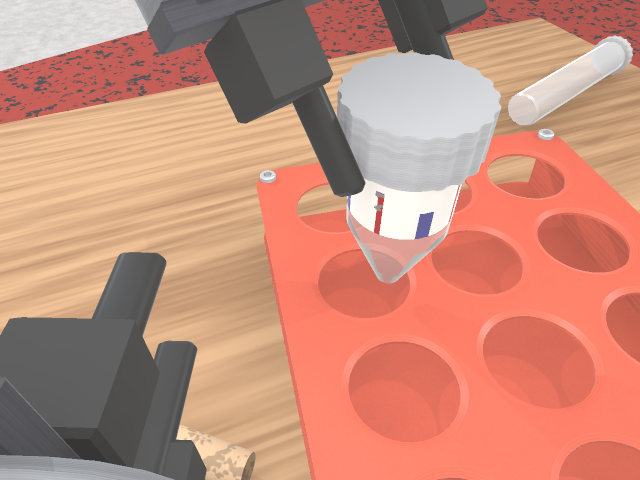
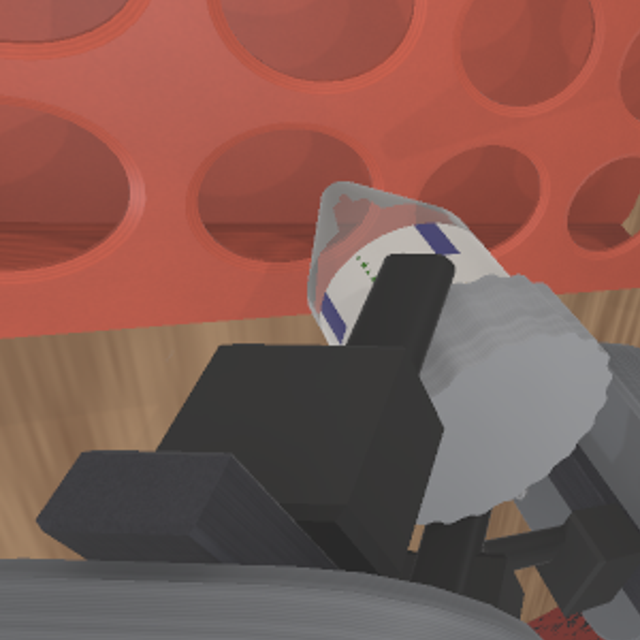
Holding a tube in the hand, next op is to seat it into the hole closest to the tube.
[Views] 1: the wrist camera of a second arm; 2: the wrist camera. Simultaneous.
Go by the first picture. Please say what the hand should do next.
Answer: Tilt the tube's back end 2.5 degrees left and 3.3 degrees to the far side, pivoting on its tip. Move the tube 7.5 mm left and 3.7 mm to the far side. Then push it straight in.
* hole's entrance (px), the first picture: [363, 279]
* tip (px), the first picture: [387, 274]
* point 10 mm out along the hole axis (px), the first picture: [364, 258]
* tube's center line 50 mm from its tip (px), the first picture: [409, 145]
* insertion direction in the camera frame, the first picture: [0.03, 0.72, 0.69]
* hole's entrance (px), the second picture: [292, 202]
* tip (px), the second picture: [341, 197]
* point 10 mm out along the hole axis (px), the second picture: [306, 231]
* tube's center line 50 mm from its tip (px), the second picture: [461, 365]
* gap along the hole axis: 7.1 mm
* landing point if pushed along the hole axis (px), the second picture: [330, 177]
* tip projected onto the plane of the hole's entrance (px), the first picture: [386, 289]

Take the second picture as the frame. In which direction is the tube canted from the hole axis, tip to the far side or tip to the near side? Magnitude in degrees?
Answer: near side, 0.8 degrees
